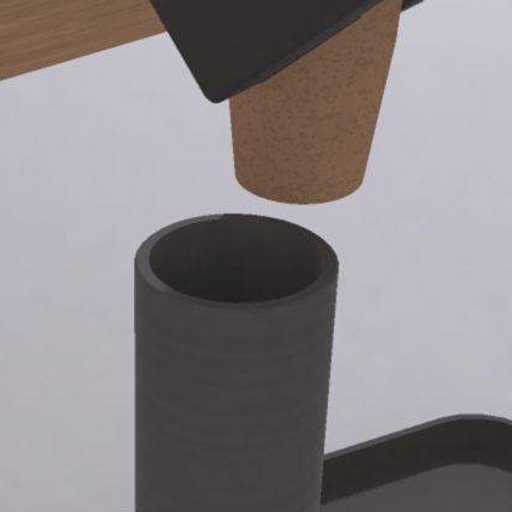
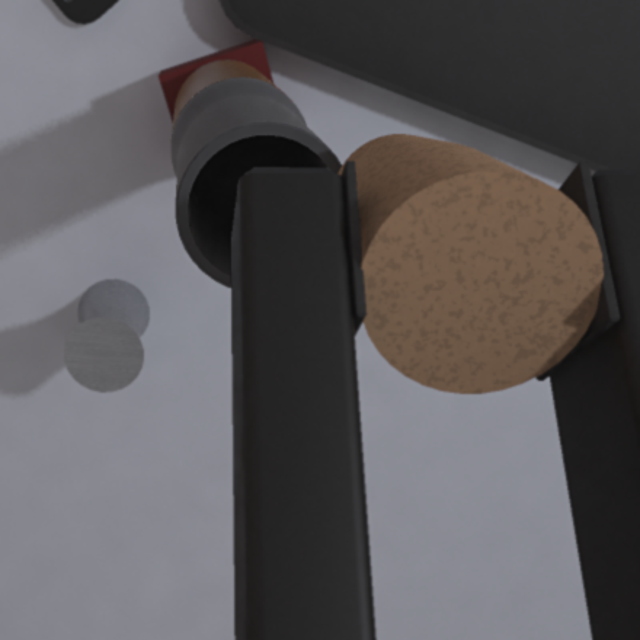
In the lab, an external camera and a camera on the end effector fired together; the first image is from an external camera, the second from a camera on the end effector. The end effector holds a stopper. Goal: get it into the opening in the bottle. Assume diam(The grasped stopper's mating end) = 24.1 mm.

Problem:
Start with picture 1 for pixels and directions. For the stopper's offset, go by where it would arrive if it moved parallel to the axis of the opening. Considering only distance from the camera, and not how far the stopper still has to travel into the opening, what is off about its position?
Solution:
It is too far from the camera
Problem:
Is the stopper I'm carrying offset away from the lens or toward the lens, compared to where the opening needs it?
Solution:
It's offset away from the lens.
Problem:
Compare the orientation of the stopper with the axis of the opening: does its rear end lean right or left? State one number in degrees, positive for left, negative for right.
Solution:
-1
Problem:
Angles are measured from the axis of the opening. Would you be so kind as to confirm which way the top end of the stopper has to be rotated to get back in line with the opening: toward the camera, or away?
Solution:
Away
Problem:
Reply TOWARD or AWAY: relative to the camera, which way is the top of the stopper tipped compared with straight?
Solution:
TOWARD
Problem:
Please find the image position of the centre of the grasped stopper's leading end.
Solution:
(298, 174)
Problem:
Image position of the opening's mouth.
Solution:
(235, 258)
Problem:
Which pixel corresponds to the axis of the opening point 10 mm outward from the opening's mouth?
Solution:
(237, 197)
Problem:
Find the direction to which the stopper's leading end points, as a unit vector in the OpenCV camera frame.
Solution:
[0.08, 0.83, 0.55]
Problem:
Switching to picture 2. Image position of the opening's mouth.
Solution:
(263, 210)
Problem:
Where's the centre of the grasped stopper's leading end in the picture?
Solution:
(394, 194)
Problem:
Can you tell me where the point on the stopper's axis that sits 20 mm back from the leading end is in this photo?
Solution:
(424, 227)
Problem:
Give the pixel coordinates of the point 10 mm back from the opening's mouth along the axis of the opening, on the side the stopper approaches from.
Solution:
(268, 224)
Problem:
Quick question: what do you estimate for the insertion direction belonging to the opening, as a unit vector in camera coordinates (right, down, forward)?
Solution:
[0.08, -0.29, 0.96]
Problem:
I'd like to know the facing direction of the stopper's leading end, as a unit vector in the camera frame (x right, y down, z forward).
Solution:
[0.09, -0.31, 0.95]
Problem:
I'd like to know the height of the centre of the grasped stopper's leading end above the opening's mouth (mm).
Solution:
4.8
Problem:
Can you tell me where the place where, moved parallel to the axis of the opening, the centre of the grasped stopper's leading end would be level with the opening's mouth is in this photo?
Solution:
(387, 188)
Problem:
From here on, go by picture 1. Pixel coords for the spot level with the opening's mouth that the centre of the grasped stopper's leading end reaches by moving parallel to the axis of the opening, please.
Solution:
(296, 202)
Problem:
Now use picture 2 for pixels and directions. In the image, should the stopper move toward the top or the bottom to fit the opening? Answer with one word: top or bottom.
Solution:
bottom
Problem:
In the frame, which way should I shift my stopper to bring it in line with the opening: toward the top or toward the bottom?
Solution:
bottom
